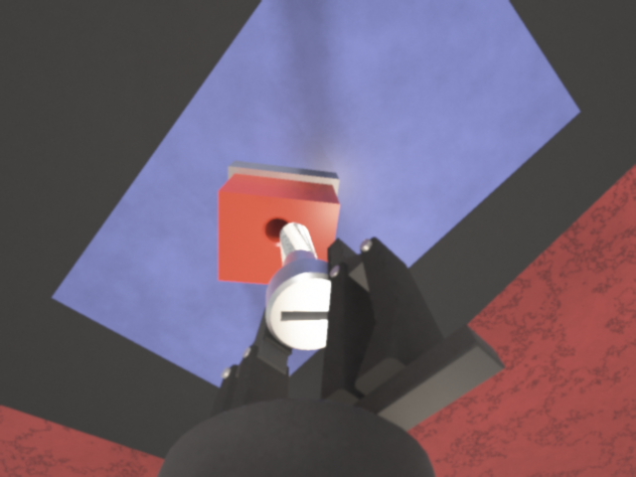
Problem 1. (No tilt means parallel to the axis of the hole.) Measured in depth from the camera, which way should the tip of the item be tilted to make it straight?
Toward the camera

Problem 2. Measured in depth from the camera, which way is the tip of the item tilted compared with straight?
Away from the camera

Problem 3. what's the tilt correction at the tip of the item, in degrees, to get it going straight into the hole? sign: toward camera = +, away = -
+3.5°

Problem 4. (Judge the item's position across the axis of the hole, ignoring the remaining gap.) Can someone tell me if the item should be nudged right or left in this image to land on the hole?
It should be nudged left.

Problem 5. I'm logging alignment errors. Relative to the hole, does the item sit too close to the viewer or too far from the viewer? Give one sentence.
It sits too close to the viewer.

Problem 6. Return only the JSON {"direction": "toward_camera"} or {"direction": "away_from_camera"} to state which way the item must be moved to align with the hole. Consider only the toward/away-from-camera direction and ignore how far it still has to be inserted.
{"direction": "away_from_camera"}

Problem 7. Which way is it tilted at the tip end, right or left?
left
